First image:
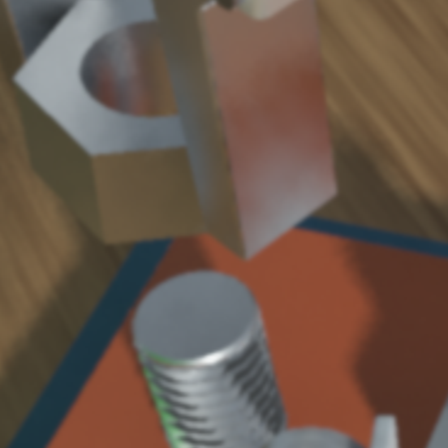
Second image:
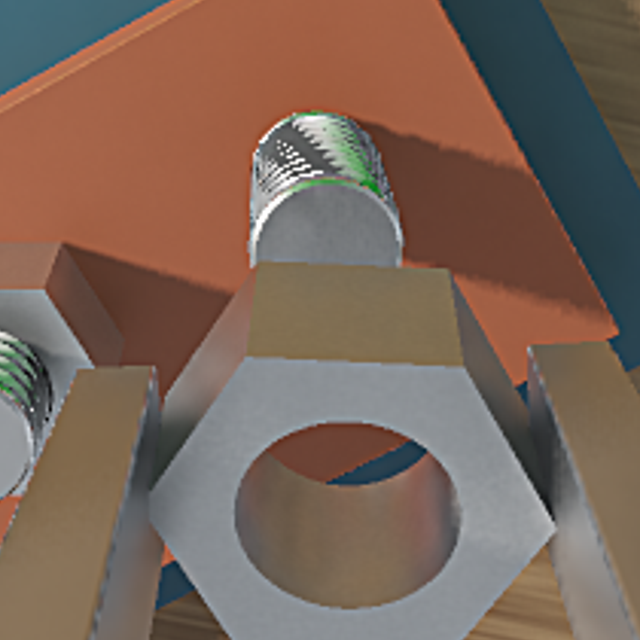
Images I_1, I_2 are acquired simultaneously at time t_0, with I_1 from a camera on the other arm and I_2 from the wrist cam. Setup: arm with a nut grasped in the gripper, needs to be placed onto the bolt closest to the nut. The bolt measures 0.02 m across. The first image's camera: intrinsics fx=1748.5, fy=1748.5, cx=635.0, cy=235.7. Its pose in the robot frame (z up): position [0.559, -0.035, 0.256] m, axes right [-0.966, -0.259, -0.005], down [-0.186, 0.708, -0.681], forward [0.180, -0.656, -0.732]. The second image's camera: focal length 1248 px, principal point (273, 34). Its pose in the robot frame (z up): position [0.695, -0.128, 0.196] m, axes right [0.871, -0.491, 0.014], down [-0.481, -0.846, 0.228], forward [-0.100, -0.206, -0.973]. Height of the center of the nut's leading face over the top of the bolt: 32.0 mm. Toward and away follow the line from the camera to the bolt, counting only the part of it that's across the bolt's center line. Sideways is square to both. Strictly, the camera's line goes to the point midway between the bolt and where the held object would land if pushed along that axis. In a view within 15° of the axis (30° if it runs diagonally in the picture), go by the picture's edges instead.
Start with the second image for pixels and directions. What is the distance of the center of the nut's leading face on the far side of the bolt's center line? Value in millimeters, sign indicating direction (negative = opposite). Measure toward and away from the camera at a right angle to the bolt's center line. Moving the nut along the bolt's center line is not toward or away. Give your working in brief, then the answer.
The second image: leading end at (346, 403), bolt at (327, 251)
The first image: leading end at (167, 157), bolt at (194, 315)
Let g be the gap along the axis, d the offset away from the second image's camera, and s the offset to the right in the second image
s ≈ -0.2 mm
In the second image it looks 15.3 mm out along the axis: 0.4 g + 0.92 d = 15.3
In the first image it looks 22.6 mm out along the axis: 0.67 g + 0.39 d + 0.63 s = 22.6
Solving: g = 32.5 mm, d = 2.5 mm
=> +2.5
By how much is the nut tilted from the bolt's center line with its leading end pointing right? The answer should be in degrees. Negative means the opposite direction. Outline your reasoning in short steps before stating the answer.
Leading end at (346, 403)
10 mm back along its center line: (346, 466)
If it were straight, that would be at (354, 458)
The difference has a component of 8.5 px left
At about 10.64 px/mm, that's 8.5 / 10.64 = 0.8 mm
Its rear end leans asin(0.8 / 10) = 5° that way, so its leading end points right
=> +5
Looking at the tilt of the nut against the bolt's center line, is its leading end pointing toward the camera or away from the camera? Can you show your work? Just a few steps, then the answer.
If it were straight, the nut would be seen about 30° from end-on
It's seen about 35° from end-on
Its rear end leans 35 - 30 = 5° away from the camera, so its leading end points toward the camera
=> Toward
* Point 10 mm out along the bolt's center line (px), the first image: (181, 272)
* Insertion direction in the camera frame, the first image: [0.01, 0.68, 0.73]
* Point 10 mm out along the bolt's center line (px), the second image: (332, 285)
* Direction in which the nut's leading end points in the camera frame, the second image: [0.05, -0.32, 0.95]
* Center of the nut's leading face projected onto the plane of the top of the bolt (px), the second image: (328, 272)
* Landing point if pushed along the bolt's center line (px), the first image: (208, 304)
